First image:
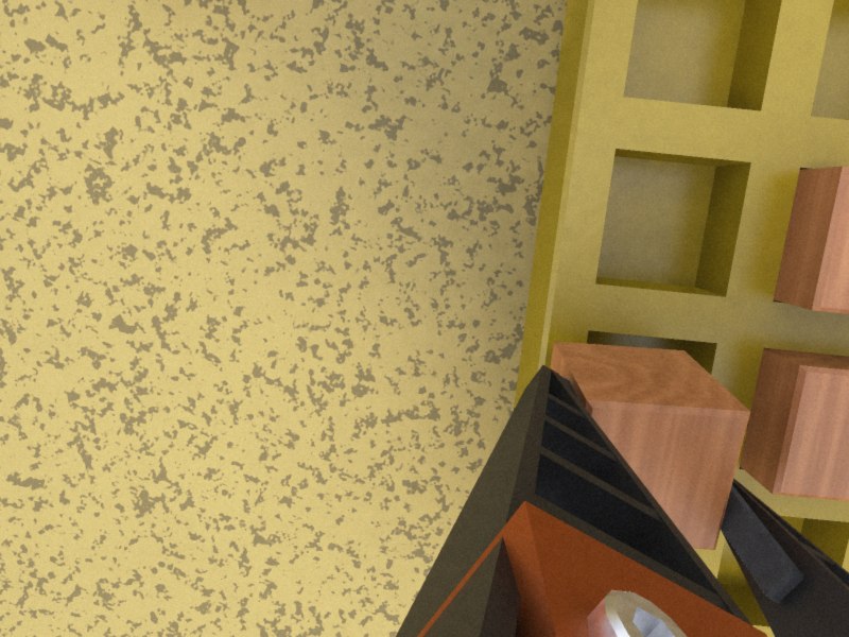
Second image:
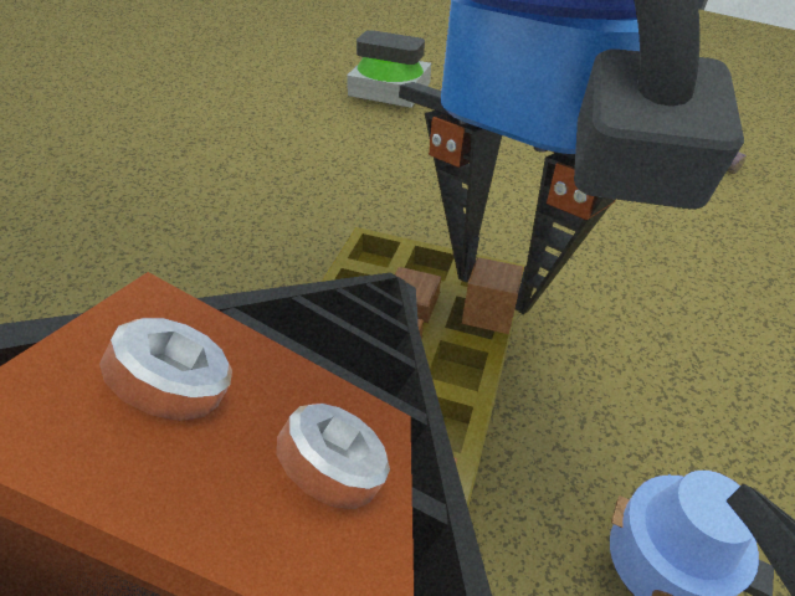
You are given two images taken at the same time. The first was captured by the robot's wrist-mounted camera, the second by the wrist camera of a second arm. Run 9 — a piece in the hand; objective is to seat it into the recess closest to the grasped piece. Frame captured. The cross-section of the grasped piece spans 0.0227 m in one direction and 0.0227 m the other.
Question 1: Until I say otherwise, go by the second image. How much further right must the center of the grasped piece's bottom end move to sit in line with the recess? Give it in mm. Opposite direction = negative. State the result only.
-7.1
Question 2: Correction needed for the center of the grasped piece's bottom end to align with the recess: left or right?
Left
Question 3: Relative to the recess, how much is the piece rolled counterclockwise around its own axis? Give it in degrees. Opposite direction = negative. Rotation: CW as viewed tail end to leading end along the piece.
1
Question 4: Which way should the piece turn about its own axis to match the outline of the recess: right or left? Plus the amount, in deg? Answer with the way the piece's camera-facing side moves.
Left, 1 degree
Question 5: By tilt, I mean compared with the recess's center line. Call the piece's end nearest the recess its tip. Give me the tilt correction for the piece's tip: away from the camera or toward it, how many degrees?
Away from the camera, 7°
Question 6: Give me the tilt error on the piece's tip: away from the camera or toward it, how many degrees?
Toward the camera, 7°
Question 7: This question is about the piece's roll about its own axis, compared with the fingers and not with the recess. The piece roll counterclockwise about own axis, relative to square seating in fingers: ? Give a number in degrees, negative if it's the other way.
28
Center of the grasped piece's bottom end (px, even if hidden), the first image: x=607, y=403
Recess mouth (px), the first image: x=642, y=398
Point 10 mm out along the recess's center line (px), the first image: x=662, y=417
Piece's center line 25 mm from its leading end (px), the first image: x=654, y=480
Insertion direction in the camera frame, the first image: [0.01, -0.18, 0.98]
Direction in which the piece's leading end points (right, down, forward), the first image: [0.01, -0.30, 0.95]
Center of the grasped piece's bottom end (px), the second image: x=488, y=315
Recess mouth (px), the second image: x=473, y=317
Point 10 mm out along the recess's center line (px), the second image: x=476, y=302
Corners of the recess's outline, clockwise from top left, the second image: x=456, y=295, x=501, y=306, x=492, y=339, x=444, y=327
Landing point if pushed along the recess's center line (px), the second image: x=487, y=319
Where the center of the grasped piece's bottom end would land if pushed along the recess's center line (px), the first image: x=603, y=399
